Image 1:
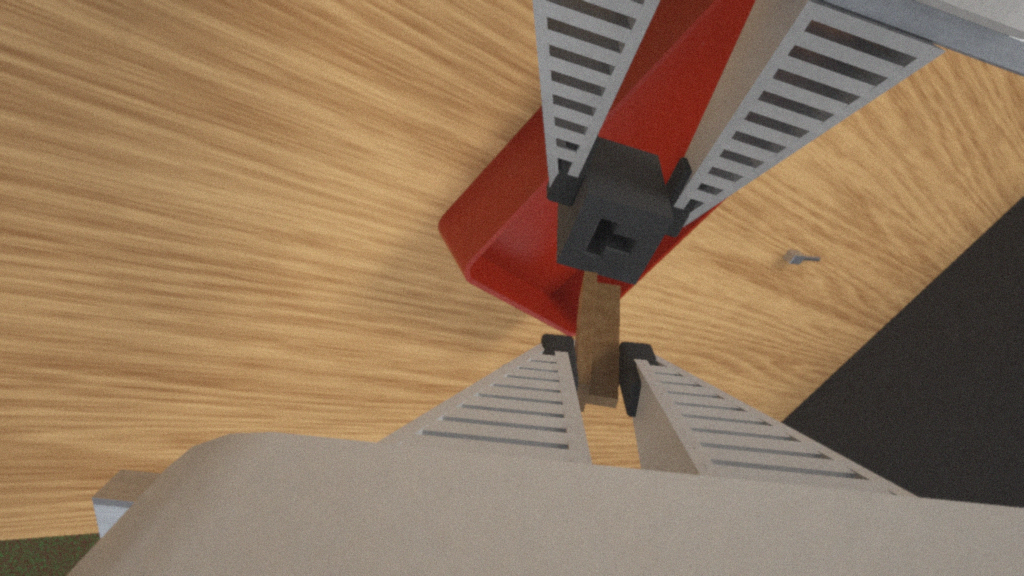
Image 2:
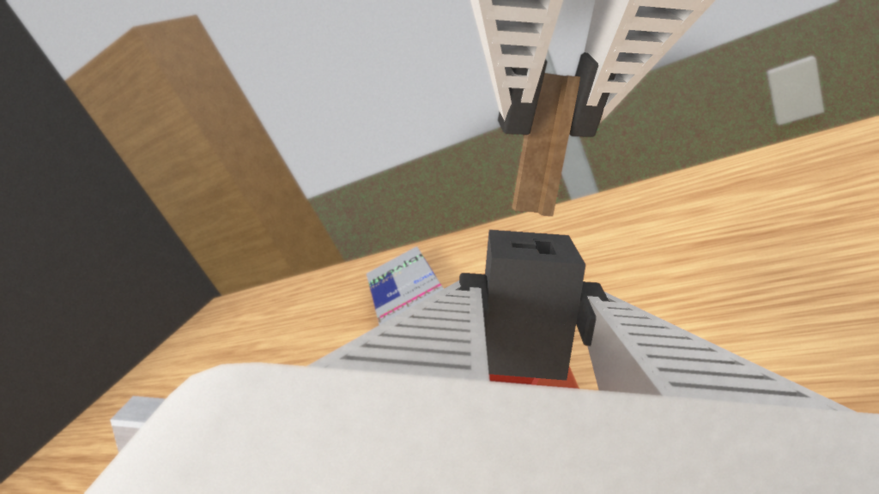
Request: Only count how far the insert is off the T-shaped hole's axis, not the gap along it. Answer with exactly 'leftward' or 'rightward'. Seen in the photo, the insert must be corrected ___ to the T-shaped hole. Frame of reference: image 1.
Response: rightward
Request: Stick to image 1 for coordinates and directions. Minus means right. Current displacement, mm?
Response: 4.0 mm
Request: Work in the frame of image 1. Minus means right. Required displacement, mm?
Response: -4.0 mm
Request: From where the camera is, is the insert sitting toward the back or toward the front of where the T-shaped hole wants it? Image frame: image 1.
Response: back
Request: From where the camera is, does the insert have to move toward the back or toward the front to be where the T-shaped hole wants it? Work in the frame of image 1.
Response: front
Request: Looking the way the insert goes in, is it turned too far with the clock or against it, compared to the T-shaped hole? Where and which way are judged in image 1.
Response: Against it
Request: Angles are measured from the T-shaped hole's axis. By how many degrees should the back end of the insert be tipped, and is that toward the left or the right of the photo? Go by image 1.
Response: 4.6°, toward the right.
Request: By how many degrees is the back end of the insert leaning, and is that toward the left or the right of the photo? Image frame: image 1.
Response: 4.6°, toward the left.
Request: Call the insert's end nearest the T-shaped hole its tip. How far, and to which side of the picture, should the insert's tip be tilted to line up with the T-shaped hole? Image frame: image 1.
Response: 4.6° to the left
